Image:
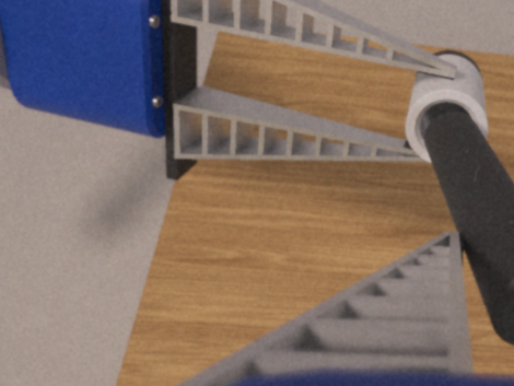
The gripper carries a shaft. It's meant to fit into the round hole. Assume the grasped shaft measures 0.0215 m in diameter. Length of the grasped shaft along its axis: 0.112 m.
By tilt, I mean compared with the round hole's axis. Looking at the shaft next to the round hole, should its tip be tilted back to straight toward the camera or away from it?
Its tip should be tilted back toward the camera.
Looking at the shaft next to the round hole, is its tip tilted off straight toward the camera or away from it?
Its tip is tilted off away from the camera.
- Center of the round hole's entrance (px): (446, 129)
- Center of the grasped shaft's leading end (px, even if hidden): (450, 135)
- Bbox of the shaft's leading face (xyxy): [428, 114, 472, 156]
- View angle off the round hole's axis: 23°
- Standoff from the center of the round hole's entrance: 0.008 m
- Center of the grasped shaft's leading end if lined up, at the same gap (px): (446, 137)
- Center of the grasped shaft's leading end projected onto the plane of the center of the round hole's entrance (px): (451, 127)
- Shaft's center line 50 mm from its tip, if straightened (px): (449, 198)
